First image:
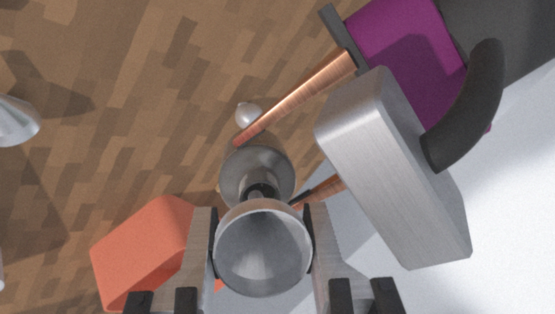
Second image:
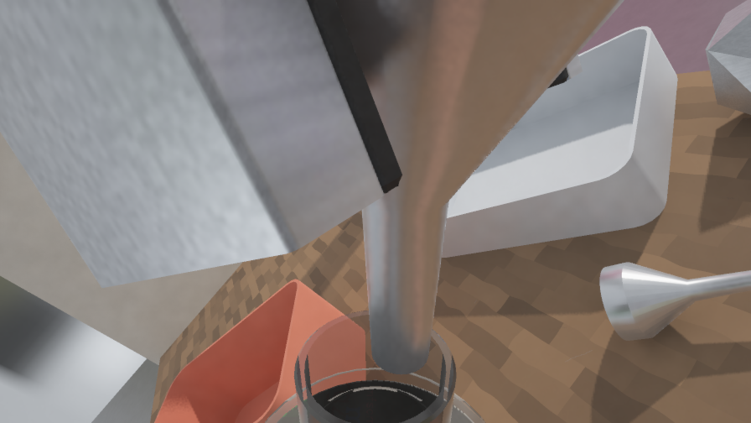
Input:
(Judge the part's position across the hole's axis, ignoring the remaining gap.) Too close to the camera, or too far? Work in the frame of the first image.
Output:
Too close.
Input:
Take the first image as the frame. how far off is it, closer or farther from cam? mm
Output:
closer, 2.5 mm
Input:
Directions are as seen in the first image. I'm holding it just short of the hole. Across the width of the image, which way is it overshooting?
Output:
To the left.
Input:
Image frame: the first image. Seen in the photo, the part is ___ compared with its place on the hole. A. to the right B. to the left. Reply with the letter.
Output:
B
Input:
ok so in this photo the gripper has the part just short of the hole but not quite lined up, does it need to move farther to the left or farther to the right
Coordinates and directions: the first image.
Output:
farther to the right
